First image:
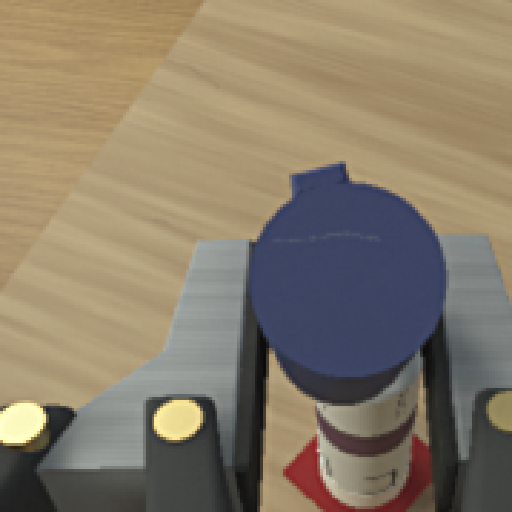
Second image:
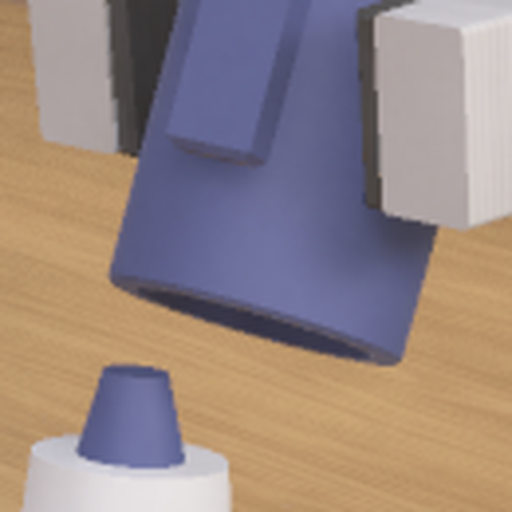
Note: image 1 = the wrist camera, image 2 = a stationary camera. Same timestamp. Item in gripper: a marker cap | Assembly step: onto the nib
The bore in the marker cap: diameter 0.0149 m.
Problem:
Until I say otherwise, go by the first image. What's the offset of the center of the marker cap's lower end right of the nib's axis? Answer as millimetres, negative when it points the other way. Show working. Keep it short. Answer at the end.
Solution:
Lower end at [342, 337], nib at [367, 307]
Gap along the axis ≈ 3.1 mm
Pushed straight on, it lands at [342, 347]
Its miss has a component of 25.5 px left
Scale that way ≈ 7.06 px/mm
Offset = 25.5 / 7.06 = 3.6 mm
So: -3.6

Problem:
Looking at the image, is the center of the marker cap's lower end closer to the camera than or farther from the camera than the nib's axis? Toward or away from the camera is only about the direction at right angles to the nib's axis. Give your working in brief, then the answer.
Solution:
The first image: lower end at [342, 337], nib at [367, 307]
The second image: lower end at [253, 324], nib at [136, 371]
Let g be the gap along the axis, d the offset away from the first image's camera, and s the offset to the right in the first image
s ≈ -3.6 mm
In the first image it looks -4.1 mm out along the axis: 0.47 g + 0.88 d + 0.03 s = -4.1
In the second image it looks 3.4 mm out along the axis: 0.98 g - 0.13 d + 0.13 s = 3.4
Solving: g = 3.1 mm, d = -6.2 mm
So: closer

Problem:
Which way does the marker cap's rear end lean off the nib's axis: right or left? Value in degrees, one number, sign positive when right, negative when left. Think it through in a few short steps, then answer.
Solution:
Lower end at [342, 337]
30 mm back along its center line: [346, 295]
If it were straight, that would be at [337, 212]
The difference has a component of 9.0 px right
At about 9.51 px/mm, that's 9.0 / 9.51 = 0.9 mm
Its rear end leans asin(0.9 / 30) = 2° that way, so its lower end points left
So: 2

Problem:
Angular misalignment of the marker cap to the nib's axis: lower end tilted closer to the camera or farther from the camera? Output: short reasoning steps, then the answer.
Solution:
Lower end at [342, 337]
30 mm back along its center line: [346, 295]
If it were straight, that would be at [337, 212]
The difference has a component of 75.4 px closer to the camera
At about 8.14 px/mm, that's 75.4 / 8.14 = 9.3 mm
Its rear end leans asin(9.3 / 30) = 18° that way, so its lower end points farther from the camera
So: farther

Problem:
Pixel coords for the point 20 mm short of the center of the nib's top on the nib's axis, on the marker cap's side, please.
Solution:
[369, 230]

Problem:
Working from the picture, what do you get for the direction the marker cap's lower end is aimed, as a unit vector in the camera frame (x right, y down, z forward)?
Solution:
[-0.04, 0.21, 0.98]

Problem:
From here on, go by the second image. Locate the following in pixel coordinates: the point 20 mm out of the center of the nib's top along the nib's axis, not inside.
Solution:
[158, 29]

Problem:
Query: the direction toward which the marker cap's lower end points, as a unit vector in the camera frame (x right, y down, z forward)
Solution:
[-0.27, 0.96, 0.11]

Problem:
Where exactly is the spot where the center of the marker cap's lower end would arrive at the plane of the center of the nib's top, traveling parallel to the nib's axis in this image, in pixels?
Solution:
[249, 374]

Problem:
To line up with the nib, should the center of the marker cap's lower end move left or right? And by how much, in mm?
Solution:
left, 6.9 mm

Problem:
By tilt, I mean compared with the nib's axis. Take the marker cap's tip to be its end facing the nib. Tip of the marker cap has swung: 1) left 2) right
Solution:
1

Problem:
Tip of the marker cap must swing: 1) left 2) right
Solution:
2
